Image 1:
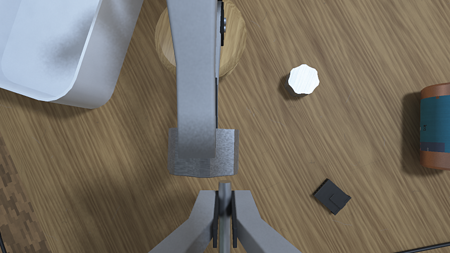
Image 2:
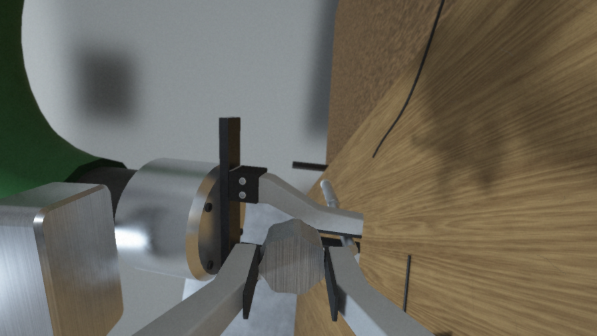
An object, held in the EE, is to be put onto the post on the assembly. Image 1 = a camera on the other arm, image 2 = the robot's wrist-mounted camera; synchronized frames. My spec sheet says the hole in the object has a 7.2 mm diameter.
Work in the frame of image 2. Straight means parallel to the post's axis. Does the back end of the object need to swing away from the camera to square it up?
No
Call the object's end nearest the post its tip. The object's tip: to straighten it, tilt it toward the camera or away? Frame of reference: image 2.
Away, by 2°.
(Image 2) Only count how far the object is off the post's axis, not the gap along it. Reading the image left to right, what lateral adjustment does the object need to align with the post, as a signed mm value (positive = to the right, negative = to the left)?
+27.9 mm
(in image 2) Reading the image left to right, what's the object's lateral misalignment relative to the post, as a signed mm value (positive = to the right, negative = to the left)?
-27.9 mm
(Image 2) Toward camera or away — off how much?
15.6 mm toward the camera.
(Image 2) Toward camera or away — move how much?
15.6 mm away from the camera.
